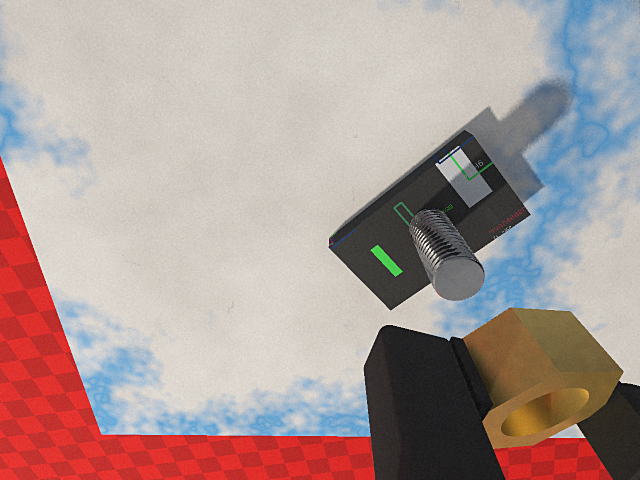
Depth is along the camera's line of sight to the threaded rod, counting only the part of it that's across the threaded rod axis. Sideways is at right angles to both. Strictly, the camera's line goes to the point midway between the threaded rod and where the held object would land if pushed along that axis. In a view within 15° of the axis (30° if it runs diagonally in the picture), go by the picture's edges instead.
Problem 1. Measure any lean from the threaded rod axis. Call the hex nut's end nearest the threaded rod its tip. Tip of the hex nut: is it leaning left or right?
Left.

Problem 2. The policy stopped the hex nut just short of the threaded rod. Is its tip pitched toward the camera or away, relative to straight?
Its tip is pitched toward the camera.

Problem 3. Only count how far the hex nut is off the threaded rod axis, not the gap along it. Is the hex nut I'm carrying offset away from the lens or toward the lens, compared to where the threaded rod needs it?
It's offset toward the lens.

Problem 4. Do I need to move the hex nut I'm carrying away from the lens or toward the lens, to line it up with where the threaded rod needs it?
I need to move it away from the lens.

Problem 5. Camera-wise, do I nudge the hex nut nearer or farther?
farther
